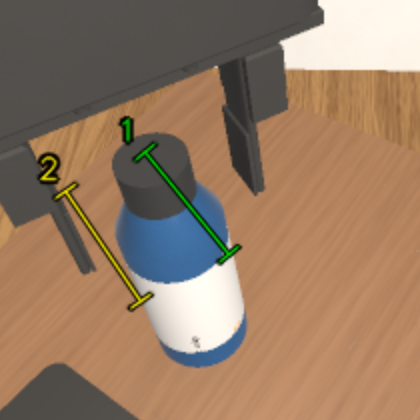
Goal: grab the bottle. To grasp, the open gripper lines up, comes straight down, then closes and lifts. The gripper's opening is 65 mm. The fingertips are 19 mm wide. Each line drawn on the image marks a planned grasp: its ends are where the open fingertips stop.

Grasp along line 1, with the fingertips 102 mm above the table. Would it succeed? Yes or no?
Yes
